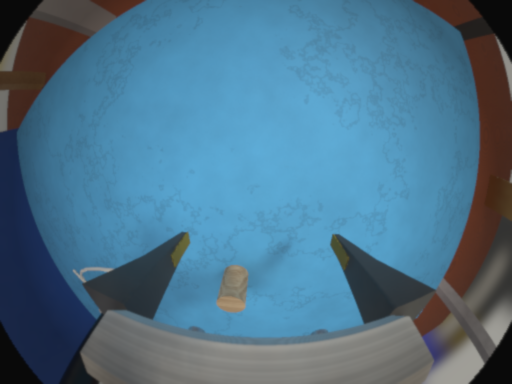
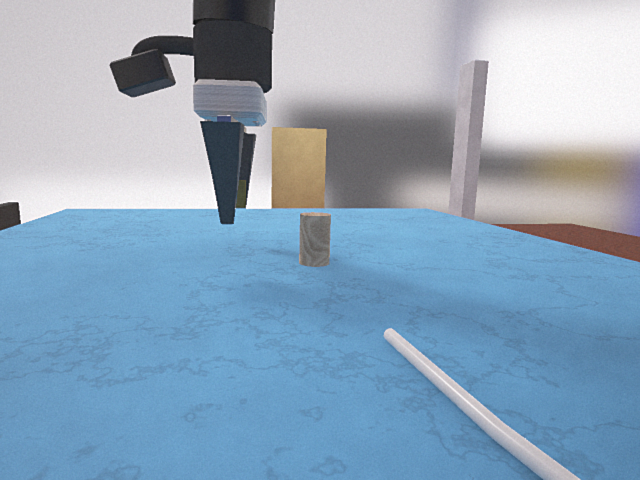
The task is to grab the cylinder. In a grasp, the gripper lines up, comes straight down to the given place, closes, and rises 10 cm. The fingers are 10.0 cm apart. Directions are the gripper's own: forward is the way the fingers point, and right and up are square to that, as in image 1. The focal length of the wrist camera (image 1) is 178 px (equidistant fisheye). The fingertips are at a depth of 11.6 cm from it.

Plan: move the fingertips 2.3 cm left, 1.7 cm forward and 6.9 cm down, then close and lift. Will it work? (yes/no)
yes

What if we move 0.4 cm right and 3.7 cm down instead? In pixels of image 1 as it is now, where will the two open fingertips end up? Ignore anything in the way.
[202, 275] and [325, 276]

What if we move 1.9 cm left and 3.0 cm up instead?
[159, 196] and [311, 198]

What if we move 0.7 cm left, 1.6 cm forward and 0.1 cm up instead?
[188, 224] and [316, 227]
